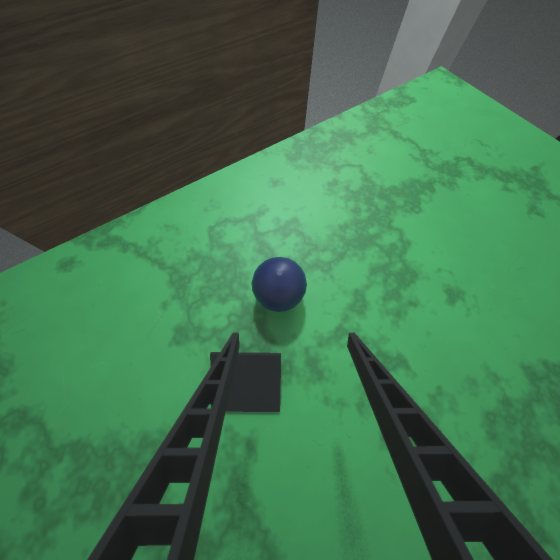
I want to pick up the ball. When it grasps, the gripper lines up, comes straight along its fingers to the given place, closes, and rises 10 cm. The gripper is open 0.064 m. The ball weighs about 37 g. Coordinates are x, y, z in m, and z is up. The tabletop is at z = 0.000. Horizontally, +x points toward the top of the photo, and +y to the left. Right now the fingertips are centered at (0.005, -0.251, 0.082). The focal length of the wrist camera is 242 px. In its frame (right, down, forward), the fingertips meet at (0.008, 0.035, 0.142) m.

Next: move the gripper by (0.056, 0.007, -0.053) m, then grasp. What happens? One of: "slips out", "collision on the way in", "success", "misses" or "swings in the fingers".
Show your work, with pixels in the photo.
Open fingertips: (243, 284) and (316, 284)
Their height above the table: 0.029 m
Way in: clear.
The fingers overlap it by 0.020 m from their tips.
Width at the pads: 0.047 m
Once gripped, the pads press on it about 15° from head-on.
Weight: about 37 g
Center of mass: (279, 284)
The pads can hold that.
Answer: success

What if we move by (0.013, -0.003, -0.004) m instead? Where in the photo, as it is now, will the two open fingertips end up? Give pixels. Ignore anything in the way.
(245, 318) and (348, 318)

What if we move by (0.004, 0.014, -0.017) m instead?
(221, 336) and (318, 336)

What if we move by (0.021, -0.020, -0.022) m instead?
(274, 314) and (365, 314)

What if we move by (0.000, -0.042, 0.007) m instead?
(311, 337) and (424, 337)

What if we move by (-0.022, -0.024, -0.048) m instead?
(279, 379) and (366, 379)

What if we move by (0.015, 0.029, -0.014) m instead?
(199, 320) and (296, 320)

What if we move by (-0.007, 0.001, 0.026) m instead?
(228, 346) and (362, 346)

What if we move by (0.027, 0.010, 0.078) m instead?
(180, 219) and (372, 220)
